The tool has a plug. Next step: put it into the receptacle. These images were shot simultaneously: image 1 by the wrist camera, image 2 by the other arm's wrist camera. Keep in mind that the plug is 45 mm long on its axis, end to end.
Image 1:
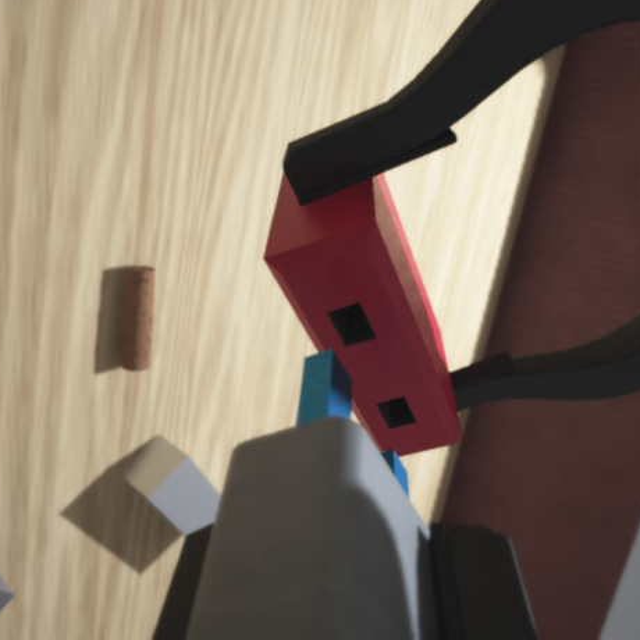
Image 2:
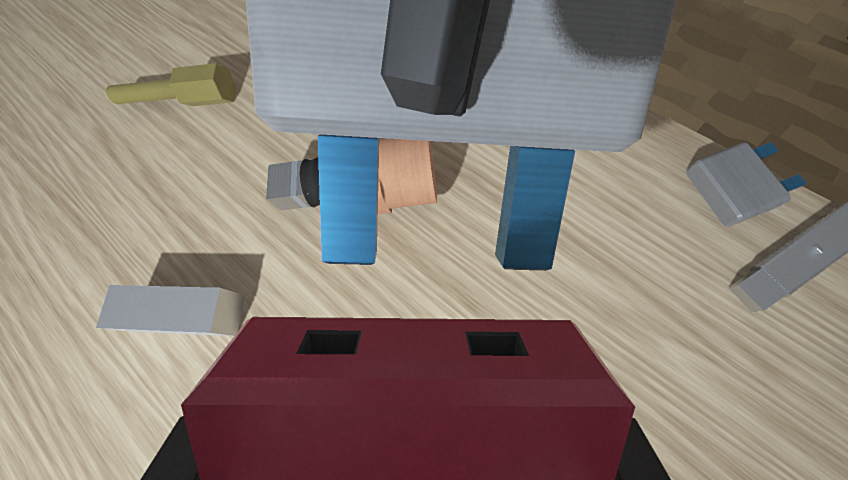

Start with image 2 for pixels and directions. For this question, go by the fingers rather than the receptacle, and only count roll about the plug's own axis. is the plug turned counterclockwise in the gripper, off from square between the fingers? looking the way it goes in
yes

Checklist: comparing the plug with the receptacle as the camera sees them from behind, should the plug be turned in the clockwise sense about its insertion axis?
Yes

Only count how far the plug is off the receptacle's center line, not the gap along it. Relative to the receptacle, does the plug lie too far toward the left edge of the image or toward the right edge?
It lies too far toward the right edge.

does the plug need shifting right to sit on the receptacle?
no

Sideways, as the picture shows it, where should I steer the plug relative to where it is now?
Further left

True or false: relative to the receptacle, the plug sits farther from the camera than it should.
True

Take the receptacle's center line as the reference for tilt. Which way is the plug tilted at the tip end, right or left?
Left

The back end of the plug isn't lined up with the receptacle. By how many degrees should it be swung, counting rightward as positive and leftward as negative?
-2°
